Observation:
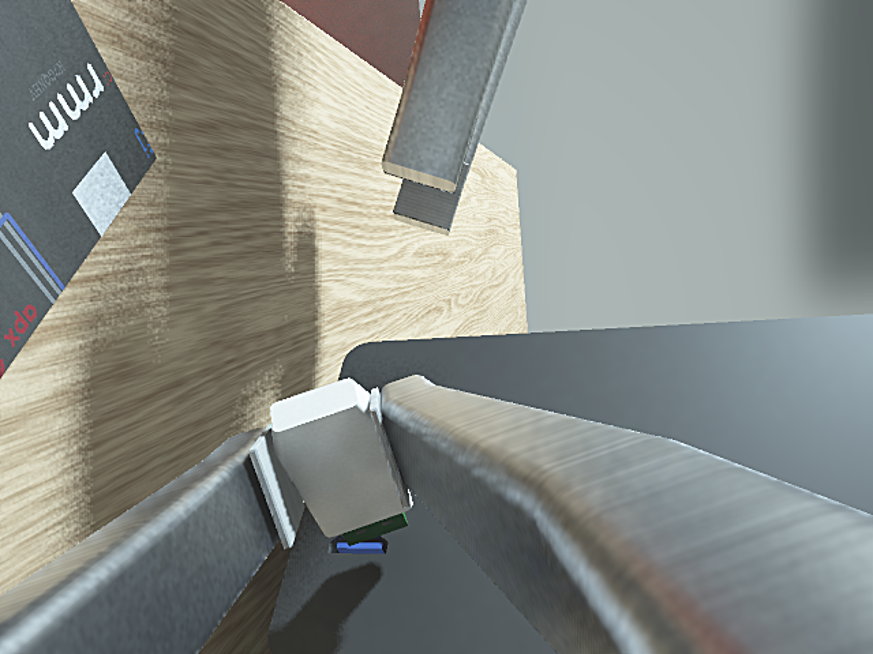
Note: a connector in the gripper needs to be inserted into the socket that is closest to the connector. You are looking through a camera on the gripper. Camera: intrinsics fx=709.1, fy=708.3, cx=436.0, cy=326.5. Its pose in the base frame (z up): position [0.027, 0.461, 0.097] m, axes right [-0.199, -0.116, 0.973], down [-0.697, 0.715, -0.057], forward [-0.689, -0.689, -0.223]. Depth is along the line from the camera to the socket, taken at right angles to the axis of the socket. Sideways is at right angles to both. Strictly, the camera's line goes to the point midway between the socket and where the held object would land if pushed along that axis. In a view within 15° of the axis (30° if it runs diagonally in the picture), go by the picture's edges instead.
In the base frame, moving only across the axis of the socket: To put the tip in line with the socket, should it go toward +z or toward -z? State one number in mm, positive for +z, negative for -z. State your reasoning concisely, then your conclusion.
Move to the right ≈ -5.4 mm, along [0.00, -0.58, 0.81]
Move further from the camera ≈ 2.7 mm, along [0.00, -0.81, -0.58]
z: -5.4 × 0.81 + 2.7 × -0.58 = -5.9 mm
=> -5.9
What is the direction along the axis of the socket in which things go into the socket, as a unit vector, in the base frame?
[-1.00, 0.00, 0.00]
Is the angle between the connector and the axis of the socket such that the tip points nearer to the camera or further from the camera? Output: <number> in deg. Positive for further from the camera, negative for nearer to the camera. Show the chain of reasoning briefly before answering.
If it were straight, the connector would be seen about 33° from end-on
It's seen about 33° from end-on
Its back end leans 33 - 33 = 0°
=> 0
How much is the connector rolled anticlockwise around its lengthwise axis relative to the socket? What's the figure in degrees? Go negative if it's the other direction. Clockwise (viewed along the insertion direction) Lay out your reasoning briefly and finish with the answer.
Across its tip, its midline runs from [347, 538] to [406, 518]
Matched to the socket, that would run from [348, 528] to [406, 528]
So it's rolled about 22° anticlockwise
=> 22
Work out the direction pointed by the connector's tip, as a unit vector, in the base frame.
[-1.00, 0.00, 0.00]
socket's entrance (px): [358, 543]
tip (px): [377, 528]
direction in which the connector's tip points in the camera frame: [0.20, 0.70, 0.69]
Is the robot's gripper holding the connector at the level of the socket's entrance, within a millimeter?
no
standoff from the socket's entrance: 5.7 mm
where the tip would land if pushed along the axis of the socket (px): [383, 540]
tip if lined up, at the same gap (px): [351, 531]
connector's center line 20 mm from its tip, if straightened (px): [352, 480]
